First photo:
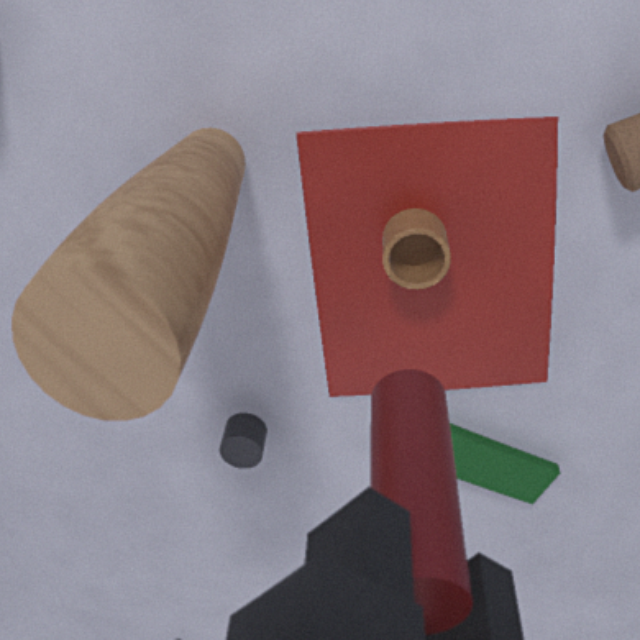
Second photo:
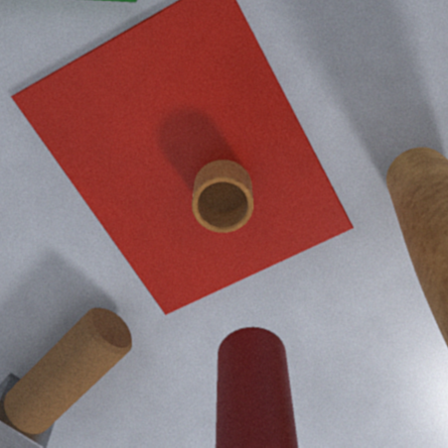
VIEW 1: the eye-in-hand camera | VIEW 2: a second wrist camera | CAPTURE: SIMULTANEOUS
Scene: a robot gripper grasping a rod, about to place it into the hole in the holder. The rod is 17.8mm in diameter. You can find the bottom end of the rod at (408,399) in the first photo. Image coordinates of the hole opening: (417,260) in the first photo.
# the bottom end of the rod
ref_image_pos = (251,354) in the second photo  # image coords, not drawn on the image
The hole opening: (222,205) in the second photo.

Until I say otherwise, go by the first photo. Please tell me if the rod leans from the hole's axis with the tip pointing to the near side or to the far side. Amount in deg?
0.0°

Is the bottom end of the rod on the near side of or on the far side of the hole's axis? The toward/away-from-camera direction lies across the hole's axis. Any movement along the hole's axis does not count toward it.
near side

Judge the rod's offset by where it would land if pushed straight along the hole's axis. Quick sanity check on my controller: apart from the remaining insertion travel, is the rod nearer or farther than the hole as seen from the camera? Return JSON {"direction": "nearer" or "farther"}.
{"direction": "nearer"}

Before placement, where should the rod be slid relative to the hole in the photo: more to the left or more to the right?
It should be slid more to the right.

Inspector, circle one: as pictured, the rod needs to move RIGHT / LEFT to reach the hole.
Right
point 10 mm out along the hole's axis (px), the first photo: (418,273)
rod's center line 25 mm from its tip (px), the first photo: (412,472)
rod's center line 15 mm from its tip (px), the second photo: (253,394)
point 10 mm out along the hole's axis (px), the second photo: (222,217)
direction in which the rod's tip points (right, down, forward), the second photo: [-0.01, -0.43, 0.90]
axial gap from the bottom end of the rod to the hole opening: 85.4 mm
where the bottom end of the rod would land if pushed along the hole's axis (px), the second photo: (244,212)
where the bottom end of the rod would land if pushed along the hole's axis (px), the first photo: (399,244)
